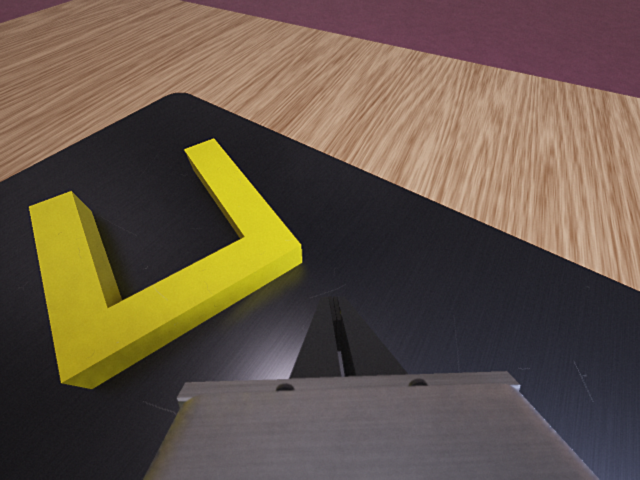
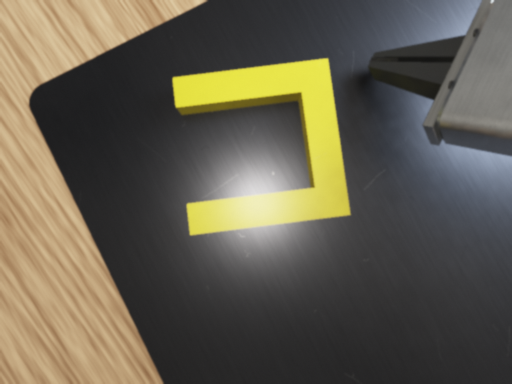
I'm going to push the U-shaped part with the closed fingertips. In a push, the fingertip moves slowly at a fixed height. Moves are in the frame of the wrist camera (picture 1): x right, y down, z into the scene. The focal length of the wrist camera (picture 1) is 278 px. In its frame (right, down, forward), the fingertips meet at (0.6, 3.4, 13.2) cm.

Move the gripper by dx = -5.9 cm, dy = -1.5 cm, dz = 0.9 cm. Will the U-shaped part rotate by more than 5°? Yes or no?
No
